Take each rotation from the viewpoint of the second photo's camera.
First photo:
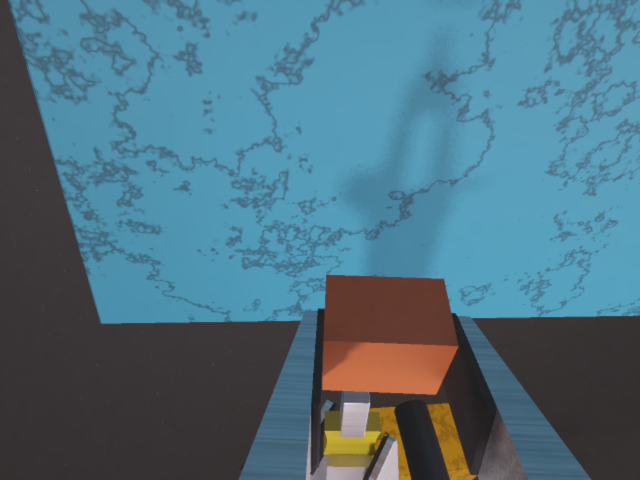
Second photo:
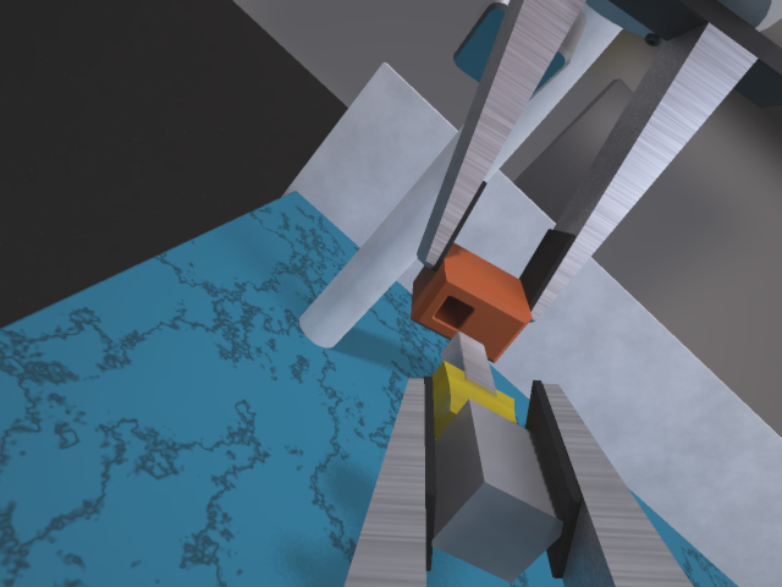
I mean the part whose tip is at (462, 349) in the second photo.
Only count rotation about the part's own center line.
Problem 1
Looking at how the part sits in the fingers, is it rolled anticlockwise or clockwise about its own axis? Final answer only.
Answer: clockwise
